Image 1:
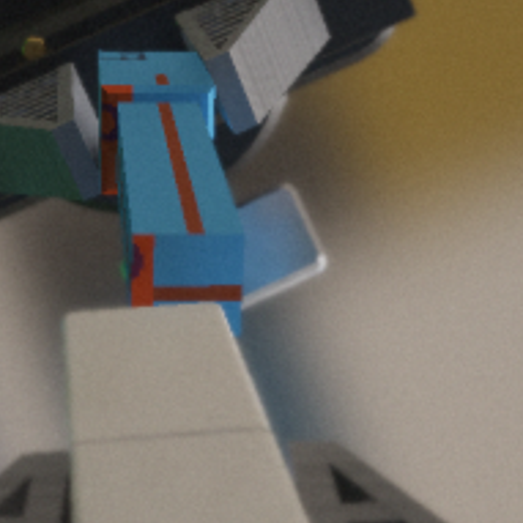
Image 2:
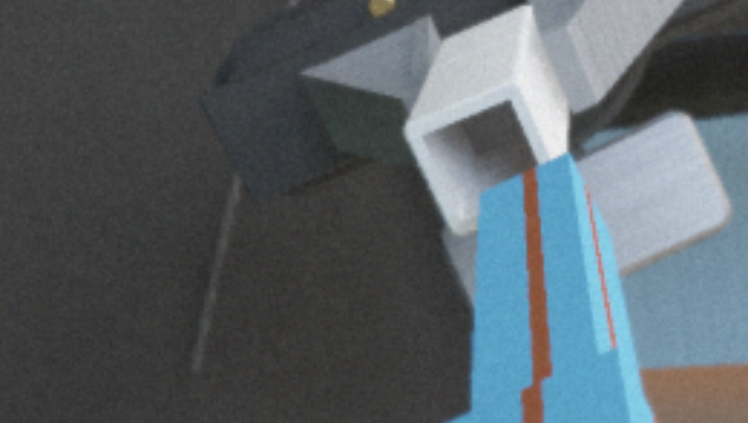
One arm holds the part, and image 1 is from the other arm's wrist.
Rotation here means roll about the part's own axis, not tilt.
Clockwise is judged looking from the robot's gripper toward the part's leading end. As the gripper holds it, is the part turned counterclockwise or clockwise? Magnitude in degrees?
counterclockwise, 24°
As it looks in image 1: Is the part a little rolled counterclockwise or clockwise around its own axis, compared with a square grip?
clockwise
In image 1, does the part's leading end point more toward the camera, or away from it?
toward
